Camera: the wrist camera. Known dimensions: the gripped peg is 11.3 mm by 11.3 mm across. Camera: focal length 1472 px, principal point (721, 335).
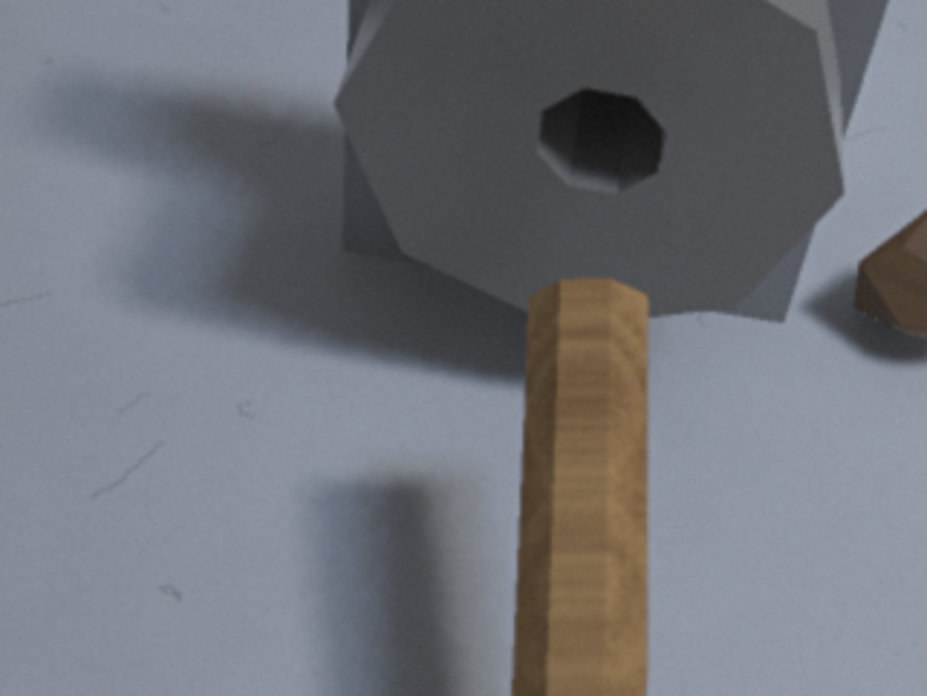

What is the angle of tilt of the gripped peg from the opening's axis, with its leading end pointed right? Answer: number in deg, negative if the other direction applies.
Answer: -6

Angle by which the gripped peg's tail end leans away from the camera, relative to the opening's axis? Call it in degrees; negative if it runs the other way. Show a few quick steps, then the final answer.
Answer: If it were straight, the gripped peg would be seen about 44° from end-on
It's seen about 63° from end-on
Its tail end leans 63 - 44 = 19° farther from the camera, so its leading end points closer to the camera
So: 19

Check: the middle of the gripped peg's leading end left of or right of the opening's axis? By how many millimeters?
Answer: Right, 1.1 mm

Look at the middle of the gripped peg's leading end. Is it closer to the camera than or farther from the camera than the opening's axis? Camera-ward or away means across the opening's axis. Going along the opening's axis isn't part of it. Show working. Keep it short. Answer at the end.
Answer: Leading end at (589, 307), opening at (601, 142)
Gap along the axis ≈ 20.0 mm
Pushed straight in, it lands at (607, 176)
Its miss has a component of 33.2 px farther from the camera
Scale that way ≈ 7.47 px/mm
Offset = 33.2 / 7.47 = 4.4 mm
So: Farther

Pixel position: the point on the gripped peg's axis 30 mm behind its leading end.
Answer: (582, 611)

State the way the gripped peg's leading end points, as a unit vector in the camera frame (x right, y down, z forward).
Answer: [-0.02, -0.90, 0.44]

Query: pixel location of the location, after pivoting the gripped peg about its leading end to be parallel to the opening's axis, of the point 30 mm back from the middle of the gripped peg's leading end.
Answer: (556, 560)

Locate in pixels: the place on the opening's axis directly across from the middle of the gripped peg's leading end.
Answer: (583, 272)
